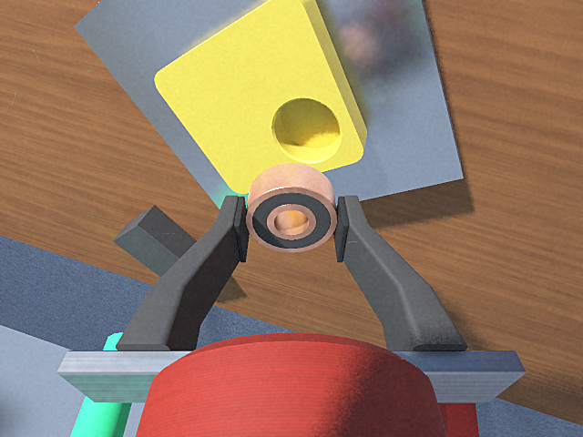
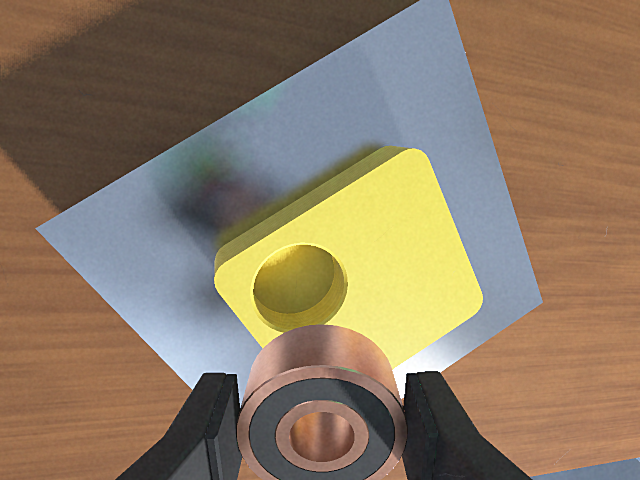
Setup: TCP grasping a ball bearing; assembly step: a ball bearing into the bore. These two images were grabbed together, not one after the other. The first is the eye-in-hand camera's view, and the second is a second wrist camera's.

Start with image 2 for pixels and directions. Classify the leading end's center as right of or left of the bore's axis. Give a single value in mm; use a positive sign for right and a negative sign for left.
-6
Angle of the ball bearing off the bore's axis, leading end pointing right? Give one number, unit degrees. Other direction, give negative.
14
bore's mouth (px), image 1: (305, 133)
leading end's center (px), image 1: (291, 198)
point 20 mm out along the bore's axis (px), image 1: (296, 152)
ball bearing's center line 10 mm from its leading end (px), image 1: (291, 214)
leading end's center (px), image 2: (321, 387)
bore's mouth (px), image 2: (300, 290)
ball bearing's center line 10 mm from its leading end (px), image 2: (321, 419)
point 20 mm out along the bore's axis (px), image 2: (312, 314)
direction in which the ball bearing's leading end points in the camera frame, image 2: [0.00, -0.33, 0.95]
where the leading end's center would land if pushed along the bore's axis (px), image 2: (284, 292)
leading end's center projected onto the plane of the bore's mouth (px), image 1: (317, 134)
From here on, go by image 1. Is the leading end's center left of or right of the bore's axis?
right
